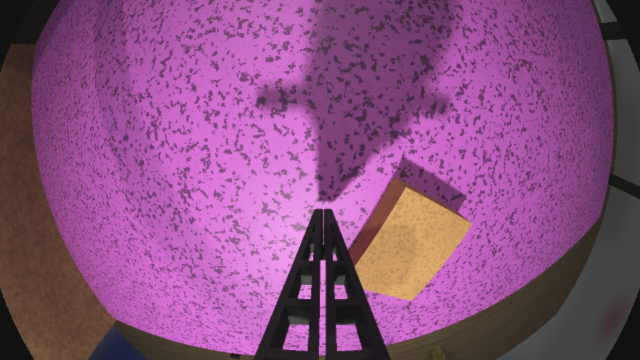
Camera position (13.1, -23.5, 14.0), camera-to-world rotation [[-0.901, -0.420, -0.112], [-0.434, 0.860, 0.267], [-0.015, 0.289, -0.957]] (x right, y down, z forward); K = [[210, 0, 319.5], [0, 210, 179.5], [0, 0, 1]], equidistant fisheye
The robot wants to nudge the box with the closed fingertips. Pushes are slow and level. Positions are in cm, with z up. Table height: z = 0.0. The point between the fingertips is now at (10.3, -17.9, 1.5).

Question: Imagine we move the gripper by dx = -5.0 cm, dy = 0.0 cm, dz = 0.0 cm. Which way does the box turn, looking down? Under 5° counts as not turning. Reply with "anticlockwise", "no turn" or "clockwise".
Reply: no turn

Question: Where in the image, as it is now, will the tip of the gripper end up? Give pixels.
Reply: (385, 240)

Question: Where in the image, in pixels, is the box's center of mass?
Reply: (406, 247)

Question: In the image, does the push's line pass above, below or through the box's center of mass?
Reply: Through it
